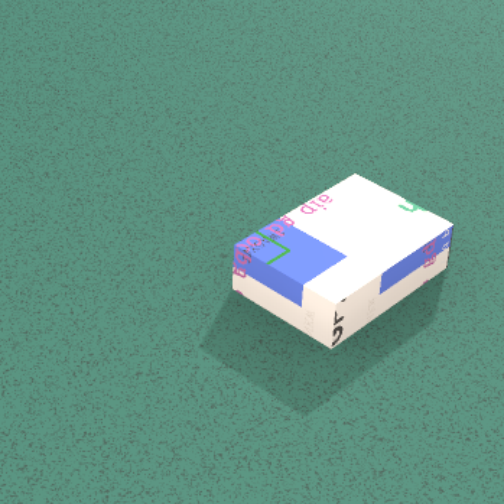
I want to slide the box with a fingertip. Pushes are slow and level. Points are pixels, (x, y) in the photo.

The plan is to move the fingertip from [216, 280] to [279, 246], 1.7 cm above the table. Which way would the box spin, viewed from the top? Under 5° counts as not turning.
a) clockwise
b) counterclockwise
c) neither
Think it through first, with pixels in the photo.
In the photo, it goes mostly right.
The center of mass is at [344, 256]. Projected to the push's height, it's at [344, 248].
The push's line passes above the center of mass.
Pushing right, above the center of mass, turns it clockwise.
Answer: a
